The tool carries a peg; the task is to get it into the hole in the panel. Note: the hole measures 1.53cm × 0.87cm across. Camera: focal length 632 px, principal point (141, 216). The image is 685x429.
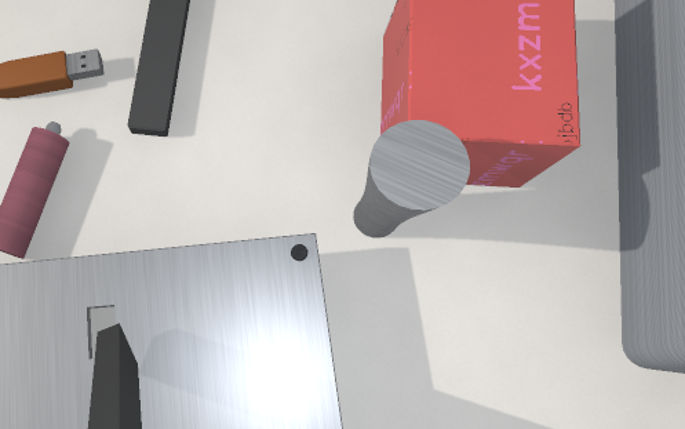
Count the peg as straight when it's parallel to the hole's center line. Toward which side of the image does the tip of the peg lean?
Left
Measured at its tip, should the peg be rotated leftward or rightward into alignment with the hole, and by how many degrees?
Rightward, 10°
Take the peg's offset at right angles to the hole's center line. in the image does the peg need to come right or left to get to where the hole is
left
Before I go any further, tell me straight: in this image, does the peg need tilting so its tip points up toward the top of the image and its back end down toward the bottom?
No
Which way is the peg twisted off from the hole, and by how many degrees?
Counterclockwise, 17°
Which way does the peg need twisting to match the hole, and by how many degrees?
Clockwise, 17°
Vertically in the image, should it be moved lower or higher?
Higher
